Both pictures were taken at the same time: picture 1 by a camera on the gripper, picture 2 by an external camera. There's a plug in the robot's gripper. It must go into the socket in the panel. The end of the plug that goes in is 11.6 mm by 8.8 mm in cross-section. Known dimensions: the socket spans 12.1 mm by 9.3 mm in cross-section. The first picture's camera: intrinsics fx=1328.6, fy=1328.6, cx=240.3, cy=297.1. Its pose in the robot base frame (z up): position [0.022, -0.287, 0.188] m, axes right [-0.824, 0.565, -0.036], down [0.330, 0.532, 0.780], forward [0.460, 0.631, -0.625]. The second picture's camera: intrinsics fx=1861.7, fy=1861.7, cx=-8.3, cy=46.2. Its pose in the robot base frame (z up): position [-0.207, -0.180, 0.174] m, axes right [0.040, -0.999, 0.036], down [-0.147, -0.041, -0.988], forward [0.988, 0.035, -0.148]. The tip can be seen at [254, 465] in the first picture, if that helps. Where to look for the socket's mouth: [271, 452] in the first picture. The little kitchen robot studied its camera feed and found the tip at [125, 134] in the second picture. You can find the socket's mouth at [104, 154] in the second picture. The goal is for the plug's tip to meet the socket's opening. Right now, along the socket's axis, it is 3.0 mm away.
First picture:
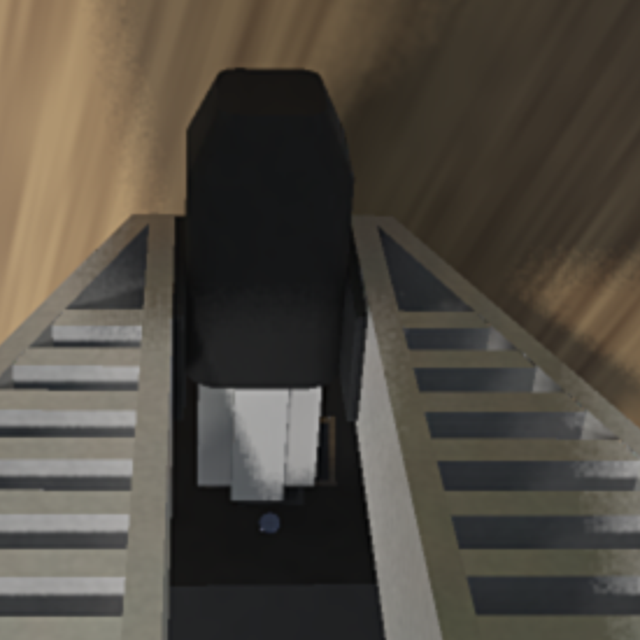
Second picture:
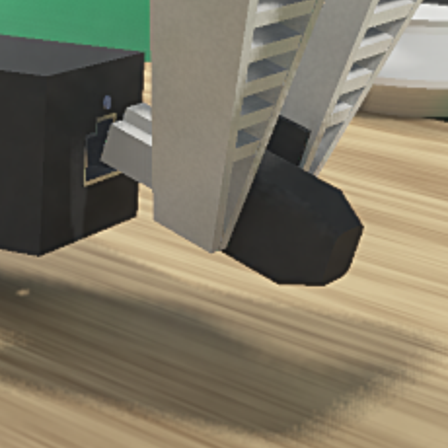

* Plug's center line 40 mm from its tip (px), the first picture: [270, 108]
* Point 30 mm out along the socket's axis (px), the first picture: [245, 269]
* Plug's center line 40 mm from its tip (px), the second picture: [333, 250]
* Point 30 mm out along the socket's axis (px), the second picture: [276, 180]
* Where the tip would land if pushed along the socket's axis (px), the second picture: [109, 132]
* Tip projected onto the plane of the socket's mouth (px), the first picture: [257, 480]

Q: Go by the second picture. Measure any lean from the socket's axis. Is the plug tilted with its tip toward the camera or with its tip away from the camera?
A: It's tilted 2° with its tip away from the camera.

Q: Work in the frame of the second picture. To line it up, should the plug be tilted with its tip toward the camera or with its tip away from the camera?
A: Tilt it 2° with its tip toward the camera.

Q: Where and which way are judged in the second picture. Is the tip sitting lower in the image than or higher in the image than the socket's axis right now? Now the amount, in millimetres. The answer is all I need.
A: Higher, 3.6 mm

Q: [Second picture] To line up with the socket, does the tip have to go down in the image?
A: Yes

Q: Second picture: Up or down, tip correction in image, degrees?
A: Down 18°

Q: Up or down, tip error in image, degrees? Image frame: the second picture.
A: Up 18°

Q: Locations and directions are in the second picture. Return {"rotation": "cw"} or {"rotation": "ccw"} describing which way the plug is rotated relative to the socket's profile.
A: {"rotation": "ccw"}

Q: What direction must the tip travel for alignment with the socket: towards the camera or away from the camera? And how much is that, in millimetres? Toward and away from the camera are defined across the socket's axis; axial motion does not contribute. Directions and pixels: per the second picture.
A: Towards, 0.6 mm

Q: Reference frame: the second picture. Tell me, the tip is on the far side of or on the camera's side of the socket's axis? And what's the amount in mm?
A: Far side, 0.6 mm

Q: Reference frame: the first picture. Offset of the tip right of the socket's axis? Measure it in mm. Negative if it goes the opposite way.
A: -1.9

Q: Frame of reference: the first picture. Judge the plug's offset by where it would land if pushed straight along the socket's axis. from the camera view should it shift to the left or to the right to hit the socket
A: to the right
